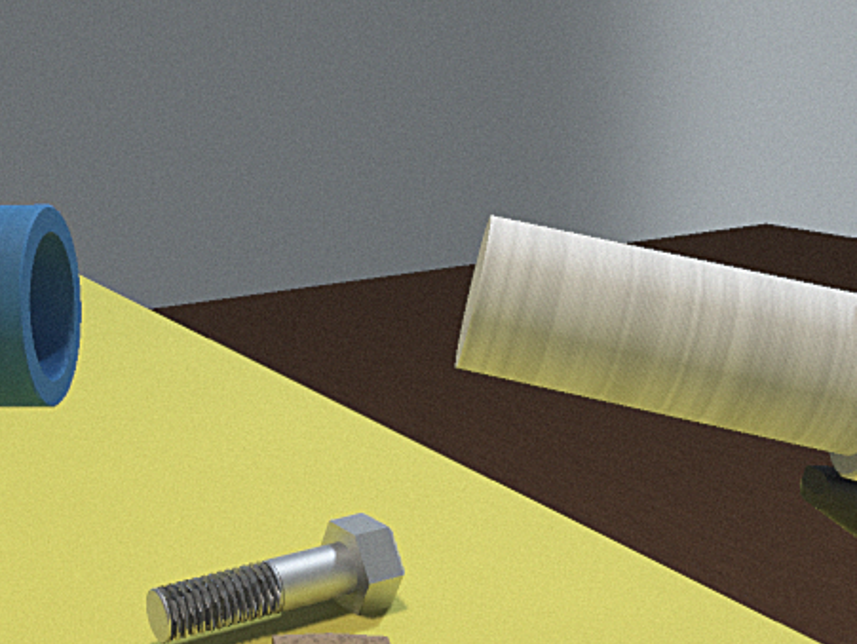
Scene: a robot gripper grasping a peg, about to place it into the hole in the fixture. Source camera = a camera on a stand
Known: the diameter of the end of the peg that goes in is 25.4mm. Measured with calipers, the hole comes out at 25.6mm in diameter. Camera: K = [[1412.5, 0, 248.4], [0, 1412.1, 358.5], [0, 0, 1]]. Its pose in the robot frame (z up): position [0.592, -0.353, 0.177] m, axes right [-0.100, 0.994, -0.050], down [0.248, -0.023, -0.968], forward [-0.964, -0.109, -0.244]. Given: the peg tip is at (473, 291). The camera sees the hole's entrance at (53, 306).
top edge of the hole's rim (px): (51, 231)
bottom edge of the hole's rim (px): (55, 380)
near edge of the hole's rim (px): (29, 306)
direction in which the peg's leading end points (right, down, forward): [-0.97, -0.22, 0.10]
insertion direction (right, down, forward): [-0.99, 0.01, 0.17]
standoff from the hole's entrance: 71.2 mm
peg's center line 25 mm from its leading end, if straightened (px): (630, 289)
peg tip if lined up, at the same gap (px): (473, 299)
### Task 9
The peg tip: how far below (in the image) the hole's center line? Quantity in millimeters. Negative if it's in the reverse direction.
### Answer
-1.3
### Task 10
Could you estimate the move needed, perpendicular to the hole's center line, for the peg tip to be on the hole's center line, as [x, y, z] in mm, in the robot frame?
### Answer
[0.2, 0.0, -1.3]
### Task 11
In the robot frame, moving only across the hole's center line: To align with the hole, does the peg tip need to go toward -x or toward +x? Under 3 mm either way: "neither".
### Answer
neither
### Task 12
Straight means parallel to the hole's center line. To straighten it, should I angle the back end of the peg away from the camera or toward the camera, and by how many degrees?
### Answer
Toward the camera, 3 degrees
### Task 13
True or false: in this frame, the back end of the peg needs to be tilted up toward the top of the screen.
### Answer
True
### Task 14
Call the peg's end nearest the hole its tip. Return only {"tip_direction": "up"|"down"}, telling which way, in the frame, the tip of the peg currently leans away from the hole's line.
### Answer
{"tip_direction": "up"}
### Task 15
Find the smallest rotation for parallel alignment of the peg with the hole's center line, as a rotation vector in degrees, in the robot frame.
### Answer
[14, -1, 0]
